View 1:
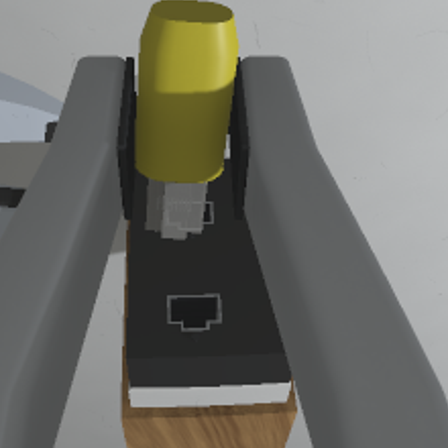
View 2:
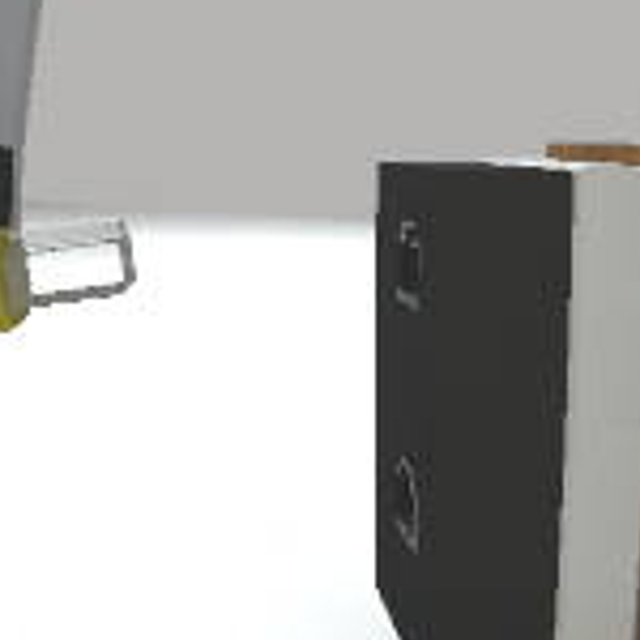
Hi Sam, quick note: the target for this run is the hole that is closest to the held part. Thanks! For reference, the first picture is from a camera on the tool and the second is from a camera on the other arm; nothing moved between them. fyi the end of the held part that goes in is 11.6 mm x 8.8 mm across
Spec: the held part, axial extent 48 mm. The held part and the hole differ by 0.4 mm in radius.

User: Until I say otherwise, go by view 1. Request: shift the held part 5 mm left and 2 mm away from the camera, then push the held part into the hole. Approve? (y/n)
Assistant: No. That move goes the wrong way. Swing the held part's tail end 4° left and 8° toward the camera, pivoting on its tip. Move the held part 5 mm right and 2 mm away from the camera. Then slide it straight in.
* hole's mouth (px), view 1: (194, 309)
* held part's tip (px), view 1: (173, 222)
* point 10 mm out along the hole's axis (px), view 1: (194, 286)
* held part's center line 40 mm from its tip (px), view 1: (188, 51)
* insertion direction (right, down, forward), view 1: [0.00, 0.76, 0.65]
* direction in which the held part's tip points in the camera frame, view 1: [-0.08, 0.84, 0.53]
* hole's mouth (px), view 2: (408, 271)
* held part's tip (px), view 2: (128, 261)
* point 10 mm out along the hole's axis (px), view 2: (334, 271)
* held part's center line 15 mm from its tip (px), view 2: (15, 278)
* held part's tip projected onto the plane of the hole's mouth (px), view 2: (416, 258)
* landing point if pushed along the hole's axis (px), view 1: (175, 316)
